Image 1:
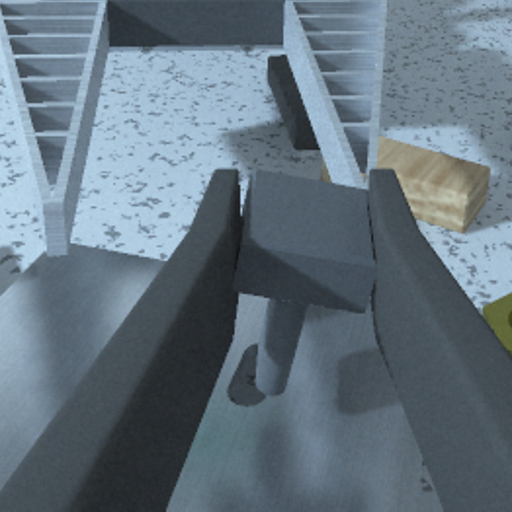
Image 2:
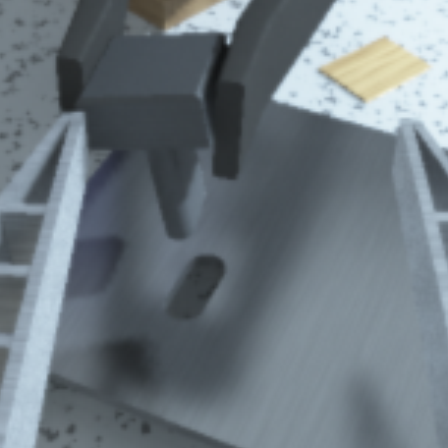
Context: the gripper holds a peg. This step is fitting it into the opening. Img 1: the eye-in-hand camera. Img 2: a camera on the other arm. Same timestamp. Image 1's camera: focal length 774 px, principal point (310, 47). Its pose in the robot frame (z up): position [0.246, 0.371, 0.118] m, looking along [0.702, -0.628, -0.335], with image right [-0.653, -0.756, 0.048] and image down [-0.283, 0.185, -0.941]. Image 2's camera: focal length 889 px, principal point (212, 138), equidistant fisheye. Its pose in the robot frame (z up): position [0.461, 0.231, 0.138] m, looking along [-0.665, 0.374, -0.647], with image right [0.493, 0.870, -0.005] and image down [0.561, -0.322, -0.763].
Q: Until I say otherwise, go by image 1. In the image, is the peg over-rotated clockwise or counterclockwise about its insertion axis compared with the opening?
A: counterclockwise

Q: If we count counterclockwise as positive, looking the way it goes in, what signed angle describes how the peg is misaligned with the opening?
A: 14°

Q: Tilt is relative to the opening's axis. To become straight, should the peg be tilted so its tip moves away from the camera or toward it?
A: It should be tilted so its tip moves toward the camera.

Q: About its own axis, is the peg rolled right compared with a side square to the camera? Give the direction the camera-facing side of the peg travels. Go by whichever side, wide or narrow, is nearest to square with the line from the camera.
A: Yes

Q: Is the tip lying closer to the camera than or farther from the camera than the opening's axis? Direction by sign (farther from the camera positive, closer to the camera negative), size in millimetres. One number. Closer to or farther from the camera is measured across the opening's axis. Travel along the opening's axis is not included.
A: -9.9
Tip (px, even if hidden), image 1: (271, 365)
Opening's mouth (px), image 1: (254, 372)
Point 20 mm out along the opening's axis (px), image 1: (257, 297)
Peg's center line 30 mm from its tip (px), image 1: (302, 245)
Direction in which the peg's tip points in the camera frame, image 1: [-0.21, 0.90, 0.37]
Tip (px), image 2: (186, 215)
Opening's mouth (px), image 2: (195, 286)
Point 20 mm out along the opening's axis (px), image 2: (193, 220)
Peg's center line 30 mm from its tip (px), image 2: (159, 97)
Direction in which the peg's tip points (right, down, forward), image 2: [0.16, 0.80, 0.57]
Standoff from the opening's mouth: 11.1 mm
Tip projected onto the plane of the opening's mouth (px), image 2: (188, 250)
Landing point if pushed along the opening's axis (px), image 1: (269, 408)
